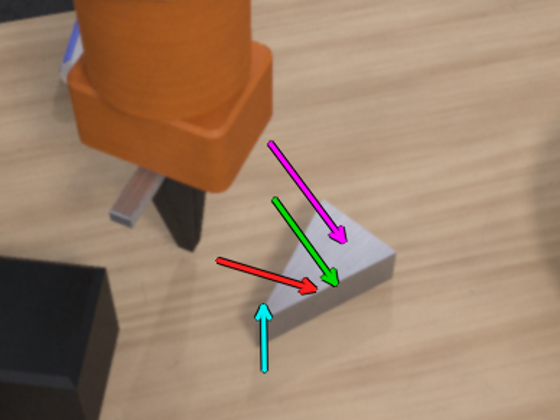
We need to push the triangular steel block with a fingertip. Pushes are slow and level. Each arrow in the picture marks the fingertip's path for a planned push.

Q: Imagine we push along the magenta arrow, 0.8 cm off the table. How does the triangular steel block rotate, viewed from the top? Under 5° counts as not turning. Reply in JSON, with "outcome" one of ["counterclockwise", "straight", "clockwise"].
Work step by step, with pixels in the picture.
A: The push goes from (270, 143) to (343, 240).
In the picture, it goes mostly down.
The center of mass is at (325, 270).
The push's line passes right of the center of mass.
Pushing down, right of the center of mass, turns it clockwise.
Answer: {"outcome": "clockwise"}
